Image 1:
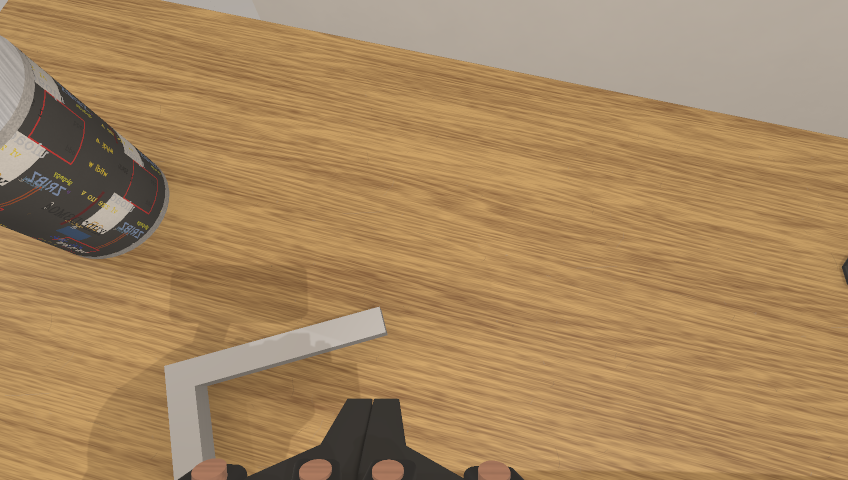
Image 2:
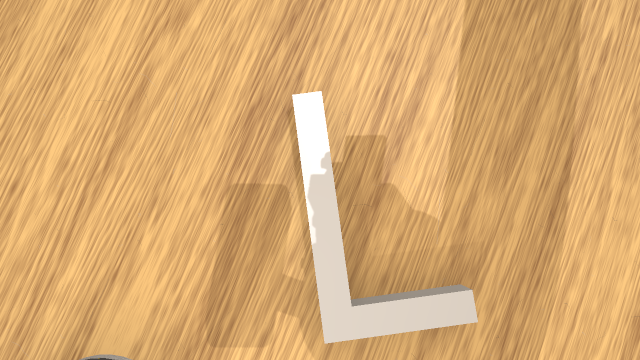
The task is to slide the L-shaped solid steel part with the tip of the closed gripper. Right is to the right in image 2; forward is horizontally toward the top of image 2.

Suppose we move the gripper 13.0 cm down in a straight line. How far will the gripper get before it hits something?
All the way
